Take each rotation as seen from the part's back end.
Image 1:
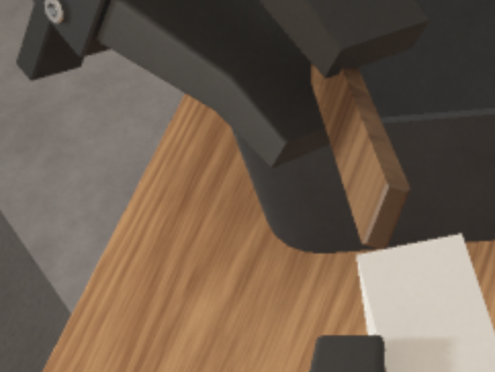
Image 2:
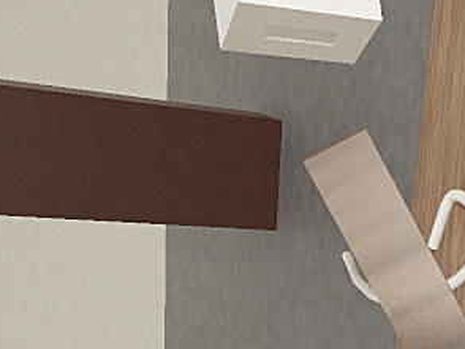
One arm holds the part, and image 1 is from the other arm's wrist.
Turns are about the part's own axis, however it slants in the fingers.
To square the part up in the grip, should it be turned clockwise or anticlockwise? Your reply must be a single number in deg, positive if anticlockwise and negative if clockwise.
4

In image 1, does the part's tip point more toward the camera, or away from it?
Toward
